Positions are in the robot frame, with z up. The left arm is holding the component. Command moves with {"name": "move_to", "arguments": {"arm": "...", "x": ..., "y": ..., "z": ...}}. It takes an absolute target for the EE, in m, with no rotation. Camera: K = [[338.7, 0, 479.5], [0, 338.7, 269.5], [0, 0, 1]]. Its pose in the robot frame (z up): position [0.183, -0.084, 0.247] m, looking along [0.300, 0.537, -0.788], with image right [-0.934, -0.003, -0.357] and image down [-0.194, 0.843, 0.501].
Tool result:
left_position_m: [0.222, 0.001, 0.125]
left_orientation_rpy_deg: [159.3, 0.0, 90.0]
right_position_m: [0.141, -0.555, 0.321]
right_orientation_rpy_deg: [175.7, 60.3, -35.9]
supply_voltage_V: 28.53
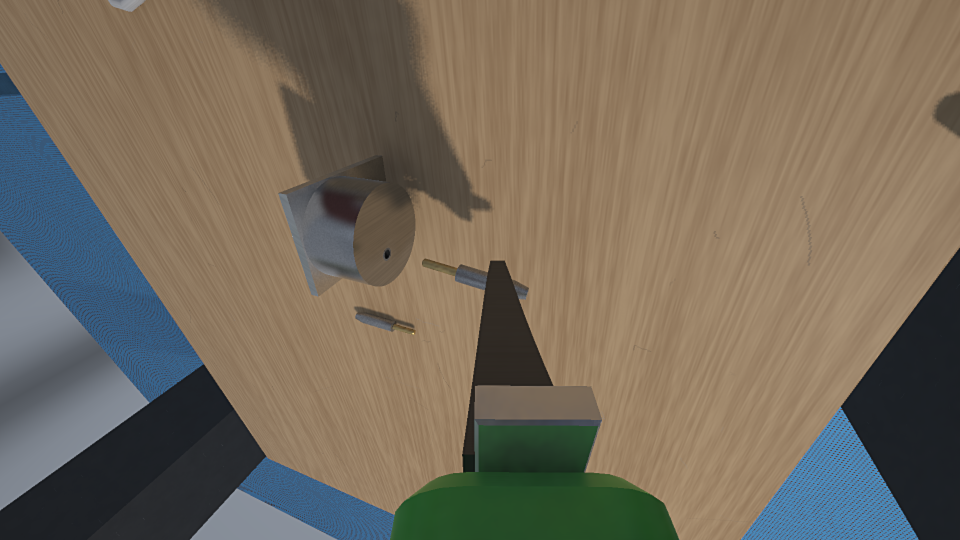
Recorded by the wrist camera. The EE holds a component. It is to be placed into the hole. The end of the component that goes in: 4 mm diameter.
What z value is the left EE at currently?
0.125
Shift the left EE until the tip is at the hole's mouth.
{"name": "move_to", "arguments": {"arm": "left", "x": 0.241, "y": 0.000, "z": 0.126}}
